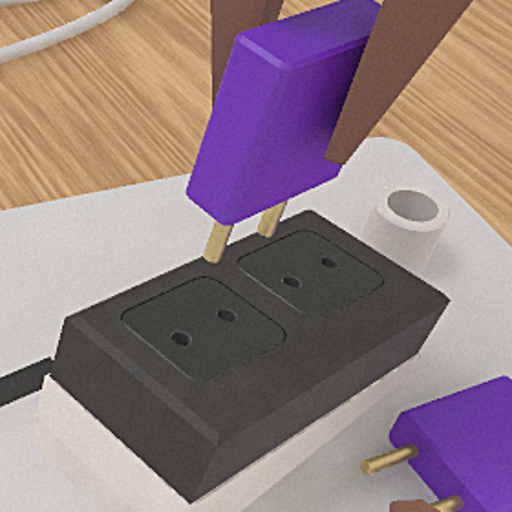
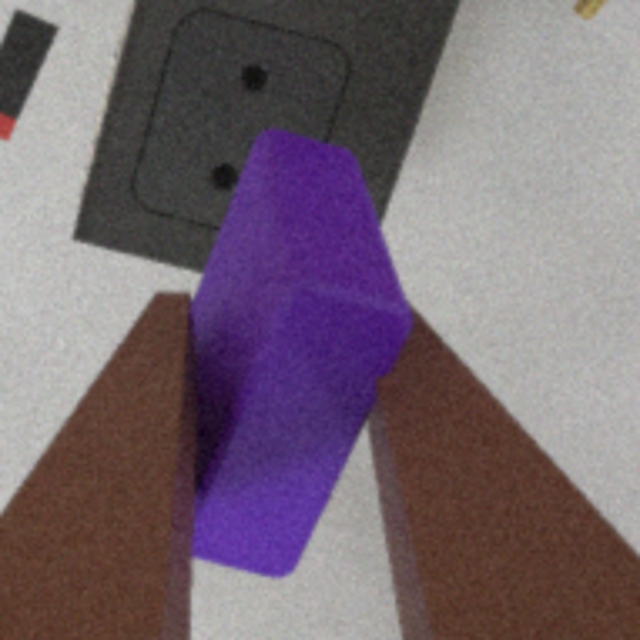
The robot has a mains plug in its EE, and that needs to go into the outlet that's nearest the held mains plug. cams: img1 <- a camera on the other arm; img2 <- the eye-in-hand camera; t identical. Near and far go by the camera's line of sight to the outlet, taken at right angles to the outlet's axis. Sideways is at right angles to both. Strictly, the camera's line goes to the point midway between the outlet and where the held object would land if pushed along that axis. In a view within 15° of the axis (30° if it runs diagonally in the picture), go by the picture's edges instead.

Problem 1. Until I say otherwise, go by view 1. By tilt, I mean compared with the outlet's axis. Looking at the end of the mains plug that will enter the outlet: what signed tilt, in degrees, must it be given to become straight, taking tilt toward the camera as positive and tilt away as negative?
6.1°

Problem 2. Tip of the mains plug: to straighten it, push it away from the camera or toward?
Toward

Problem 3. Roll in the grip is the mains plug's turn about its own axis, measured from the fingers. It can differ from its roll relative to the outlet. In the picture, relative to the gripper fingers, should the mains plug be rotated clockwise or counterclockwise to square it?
It should be rotated counterclockwise.

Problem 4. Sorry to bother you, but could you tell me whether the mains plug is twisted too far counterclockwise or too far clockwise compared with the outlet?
Clockwise

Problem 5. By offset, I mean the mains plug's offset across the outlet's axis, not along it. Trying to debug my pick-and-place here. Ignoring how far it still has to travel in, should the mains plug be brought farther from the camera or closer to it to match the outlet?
Farther
